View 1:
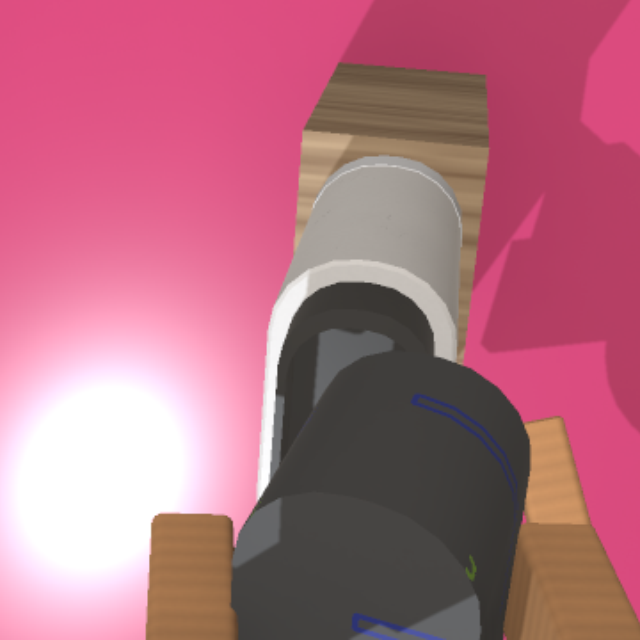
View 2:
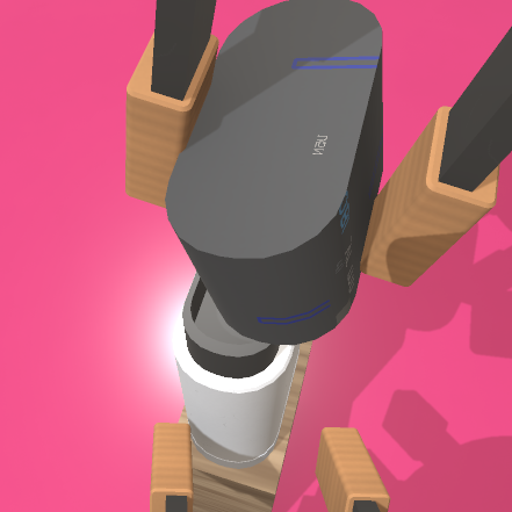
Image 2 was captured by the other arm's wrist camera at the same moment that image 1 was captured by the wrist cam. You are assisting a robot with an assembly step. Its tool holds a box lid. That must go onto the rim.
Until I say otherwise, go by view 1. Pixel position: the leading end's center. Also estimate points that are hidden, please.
[411, 528]
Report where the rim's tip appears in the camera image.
[346, 463]
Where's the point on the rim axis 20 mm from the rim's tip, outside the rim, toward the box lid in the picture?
[331, 537]
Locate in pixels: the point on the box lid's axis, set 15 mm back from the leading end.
[381, 602]
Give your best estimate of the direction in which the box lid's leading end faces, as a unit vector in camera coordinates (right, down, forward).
[0.39, -0.38, 0.84]
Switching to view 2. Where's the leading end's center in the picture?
[299, 223]
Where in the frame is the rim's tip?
[248, 263]
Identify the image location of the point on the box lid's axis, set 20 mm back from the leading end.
[285, 158]
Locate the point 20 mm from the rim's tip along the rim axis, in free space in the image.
[250, 205]
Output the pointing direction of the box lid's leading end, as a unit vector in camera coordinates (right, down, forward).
[0.31, 0.47, 0.83]
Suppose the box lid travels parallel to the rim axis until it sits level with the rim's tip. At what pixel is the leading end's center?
[293, 270]
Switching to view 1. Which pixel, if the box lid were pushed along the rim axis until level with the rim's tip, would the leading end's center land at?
[417, 468]
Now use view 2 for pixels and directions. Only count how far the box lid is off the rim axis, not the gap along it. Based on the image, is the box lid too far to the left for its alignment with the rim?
No
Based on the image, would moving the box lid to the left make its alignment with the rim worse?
No
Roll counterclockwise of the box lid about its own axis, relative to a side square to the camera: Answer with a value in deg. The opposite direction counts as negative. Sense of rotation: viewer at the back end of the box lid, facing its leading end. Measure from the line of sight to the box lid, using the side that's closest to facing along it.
-23.1
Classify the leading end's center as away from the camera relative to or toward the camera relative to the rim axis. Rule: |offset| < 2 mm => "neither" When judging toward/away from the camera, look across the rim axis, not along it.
neither
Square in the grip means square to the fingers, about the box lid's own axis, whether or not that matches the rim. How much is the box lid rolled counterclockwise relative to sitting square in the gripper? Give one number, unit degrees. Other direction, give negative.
+0.7
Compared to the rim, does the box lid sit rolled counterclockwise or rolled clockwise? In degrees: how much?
Clockwise, 0.6 degrees
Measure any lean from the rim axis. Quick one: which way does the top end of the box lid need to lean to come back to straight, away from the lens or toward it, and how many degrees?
Away from the lens, 5.2°
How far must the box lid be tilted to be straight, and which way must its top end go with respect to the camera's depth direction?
5.2 degrees, top end away from the camera
